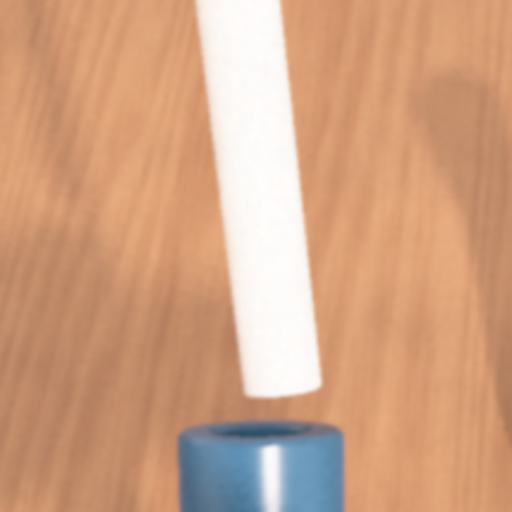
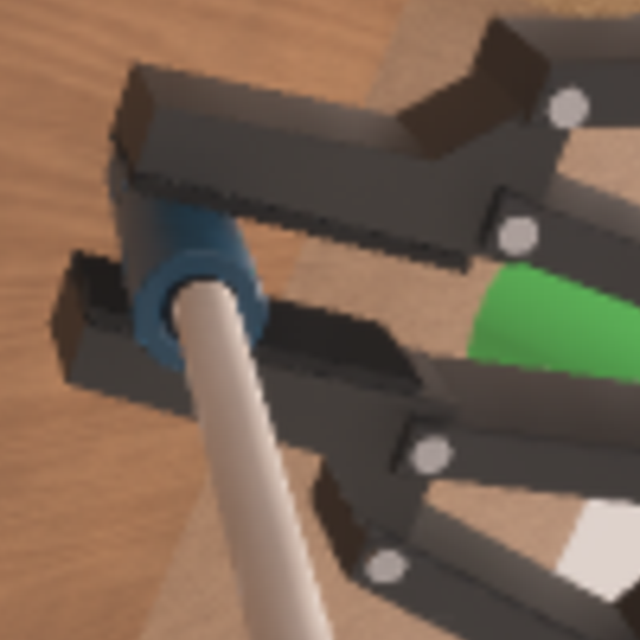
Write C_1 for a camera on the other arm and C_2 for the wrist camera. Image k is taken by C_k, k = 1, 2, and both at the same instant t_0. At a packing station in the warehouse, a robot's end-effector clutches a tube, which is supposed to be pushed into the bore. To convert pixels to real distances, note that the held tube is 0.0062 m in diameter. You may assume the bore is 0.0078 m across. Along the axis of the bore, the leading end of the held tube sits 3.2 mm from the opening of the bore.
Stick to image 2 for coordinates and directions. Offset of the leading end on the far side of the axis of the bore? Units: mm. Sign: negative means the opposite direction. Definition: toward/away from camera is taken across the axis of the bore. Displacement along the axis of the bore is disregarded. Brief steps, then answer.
Image 2: leading end at (204, 308), bore at (199, 314)
Image 1: leading end at (282, 388), bore at (260, 429)
Let g be the gap along the axis, d the offset away from image 2's camera, and s the offset to the right in image 2
s ≈ 0.6 mm
In image 2 it looks -0.4 mm out along the axis: 0.39 g + 0.92 d = -0.4
In image 1 it looks 3.3 mm out along the axis: 0.99 g - 0.07 d - 0.11 s = 3.3
Solving: g = 3.3 mm, d = -1.8 mm
Answer: -1.8
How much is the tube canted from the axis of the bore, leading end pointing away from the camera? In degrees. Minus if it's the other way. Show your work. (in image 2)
If it were straight, the tube would be seen about 23° from end-on
It's seen about 29° from end-on
Its rear end leans 29 - 23 = 6° farther from the camera, so its leading end points closer to the camera
Answer: -6
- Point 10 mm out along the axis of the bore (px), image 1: (258, 304)
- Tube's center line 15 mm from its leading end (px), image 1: (260, 199)
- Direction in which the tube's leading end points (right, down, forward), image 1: [0.13, 0.96, 0.24]
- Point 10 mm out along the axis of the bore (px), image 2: (210, 353)
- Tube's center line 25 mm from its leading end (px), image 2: (239, 444)
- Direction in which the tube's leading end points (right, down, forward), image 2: [-0.20, -0.51, 0.84]
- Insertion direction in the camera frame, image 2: [-0.19, -0.41, 0.89]
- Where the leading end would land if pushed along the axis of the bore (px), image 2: (201, 296)
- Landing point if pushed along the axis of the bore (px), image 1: (283, 428)
